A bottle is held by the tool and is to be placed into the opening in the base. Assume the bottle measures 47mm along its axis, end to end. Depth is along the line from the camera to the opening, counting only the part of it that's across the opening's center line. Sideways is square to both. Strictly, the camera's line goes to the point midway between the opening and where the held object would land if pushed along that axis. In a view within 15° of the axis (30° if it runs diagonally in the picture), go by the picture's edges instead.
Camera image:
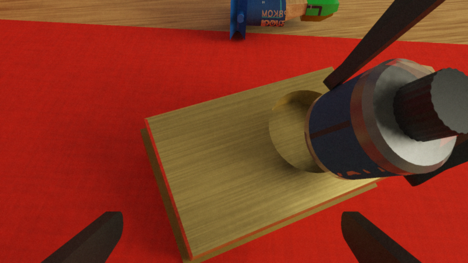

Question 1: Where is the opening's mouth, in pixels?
[311, 129]
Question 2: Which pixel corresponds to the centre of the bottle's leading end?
[341, 135]
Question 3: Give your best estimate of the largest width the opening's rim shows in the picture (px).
90 px
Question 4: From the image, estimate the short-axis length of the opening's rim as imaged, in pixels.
76 px
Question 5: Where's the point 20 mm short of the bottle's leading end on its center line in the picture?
[378, 123]
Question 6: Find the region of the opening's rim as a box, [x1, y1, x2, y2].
[268, 90, 353, 173]
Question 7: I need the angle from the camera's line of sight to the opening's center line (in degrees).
32°
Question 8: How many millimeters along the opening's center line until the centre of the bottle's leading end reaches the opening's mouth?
13.6 mm
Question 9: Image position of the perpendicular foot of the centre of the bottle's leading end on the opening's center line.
[325, 116]
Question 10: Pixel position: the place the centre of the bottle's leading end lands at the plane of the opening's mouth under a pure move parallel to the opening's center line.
[325, 146]
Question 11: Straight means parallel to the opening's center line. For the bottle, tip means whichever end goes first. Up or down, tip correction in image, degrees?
Down 12°
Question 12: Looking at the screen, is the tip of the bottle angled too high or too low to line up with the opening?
Too high
